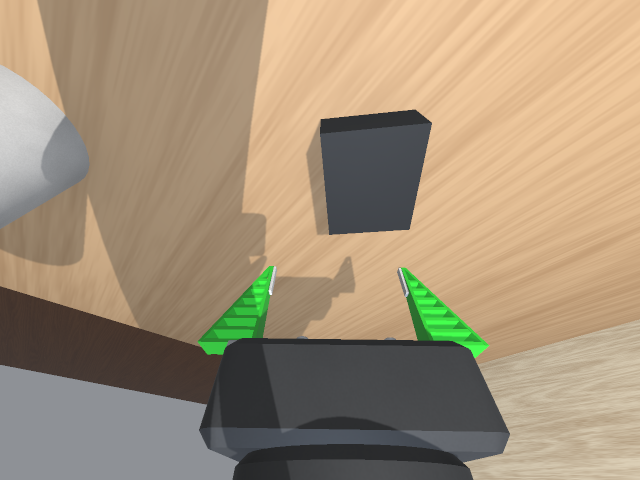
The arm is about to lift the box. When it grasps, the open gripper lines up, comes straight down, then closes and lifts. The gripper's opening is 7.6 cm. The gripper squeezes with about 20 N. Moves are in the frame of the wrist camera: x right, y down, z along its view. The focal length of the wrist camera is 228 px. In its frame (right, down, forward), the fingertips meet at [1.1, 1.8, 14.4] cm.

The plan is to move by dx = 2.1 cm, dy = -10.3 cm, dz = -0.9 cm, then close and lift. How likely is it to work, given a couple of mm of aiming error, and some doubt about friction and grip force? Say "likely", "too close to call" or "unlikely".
unlikely
